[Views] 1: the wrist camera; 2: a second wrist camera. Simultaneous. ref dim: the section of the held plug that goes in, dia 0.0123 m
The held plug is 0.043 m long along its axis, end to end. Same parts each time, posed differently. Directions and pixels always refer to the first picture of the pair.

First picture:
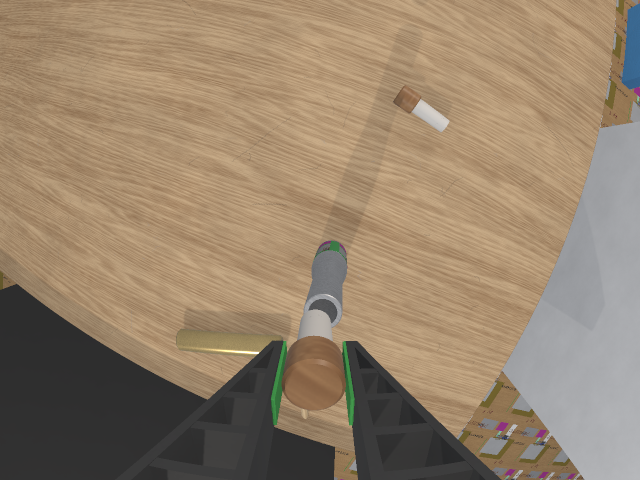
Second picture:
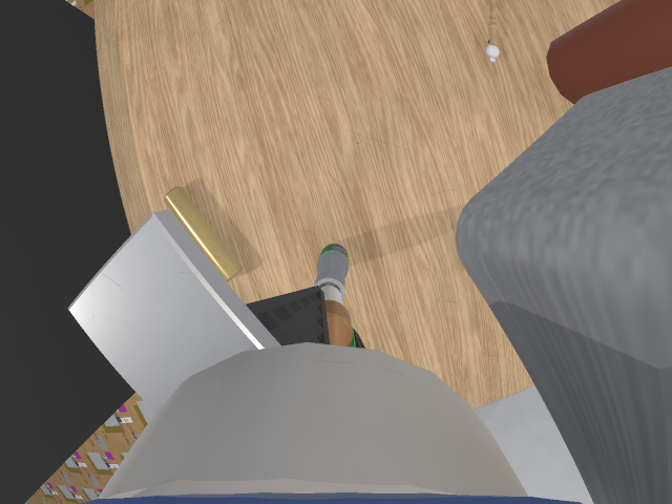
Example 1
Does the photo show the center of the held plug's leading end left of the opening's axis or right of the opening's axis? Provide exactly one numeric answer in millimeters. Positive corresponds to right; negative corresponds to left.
-2.1
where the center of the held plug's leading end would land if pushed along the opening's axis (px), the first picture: x=318, y=307
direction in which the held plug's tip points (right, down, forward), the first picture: [0.00, -0.17, 0.99]

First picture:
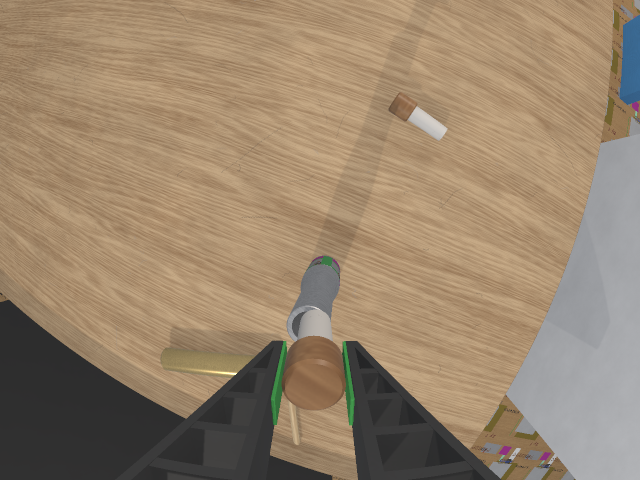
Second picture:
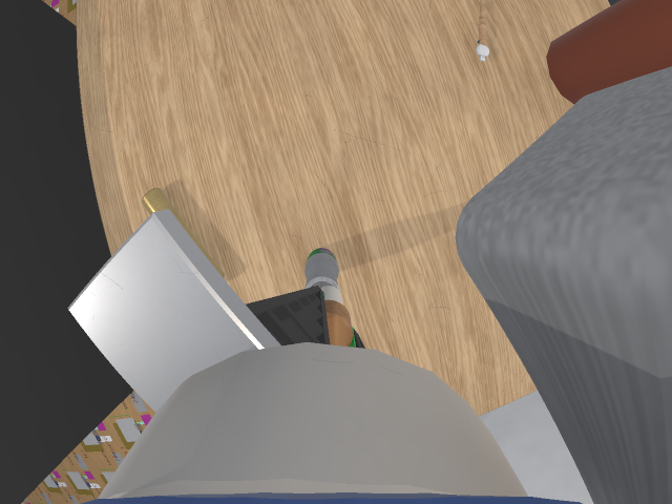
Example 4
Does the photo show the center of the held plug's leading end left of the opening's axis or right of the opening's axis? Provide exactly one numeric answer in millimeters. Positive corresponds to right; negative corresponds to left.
2.4
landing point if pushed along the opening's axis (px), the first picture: x=315, y=323
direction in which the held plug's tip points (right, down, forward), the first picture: [0.00, -0.17, 0.99]

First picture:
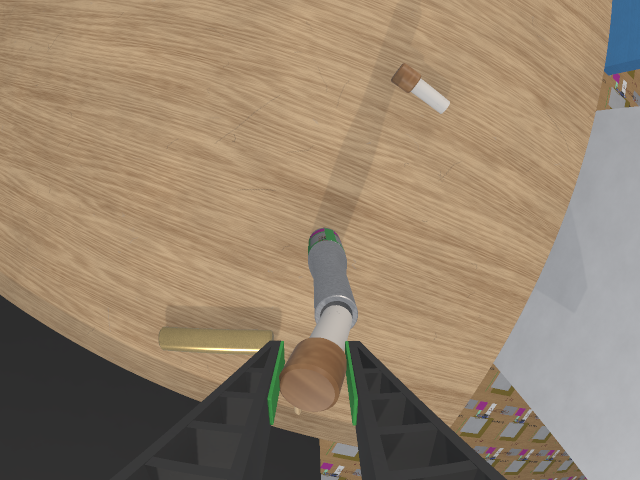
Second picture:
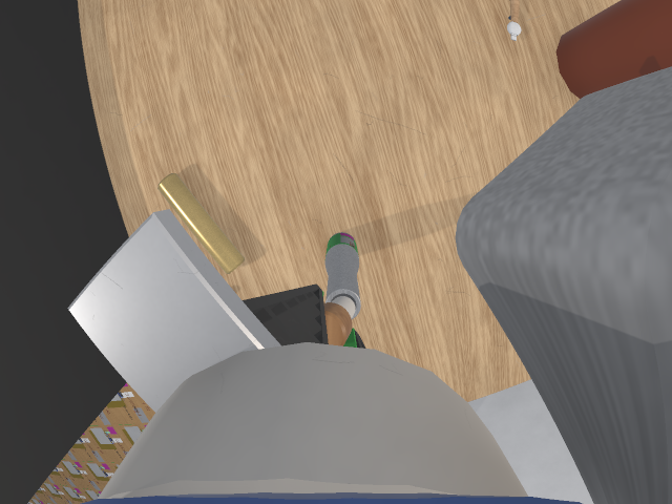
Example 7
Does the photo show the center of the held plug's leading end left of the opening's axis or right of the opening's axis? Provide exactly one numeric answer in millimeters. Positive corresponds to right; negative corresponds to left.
0.0
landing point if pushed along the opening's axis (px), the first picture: x=336, y=316
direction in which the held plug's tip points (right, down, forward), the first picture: [0.23, -0.25, 0.94]
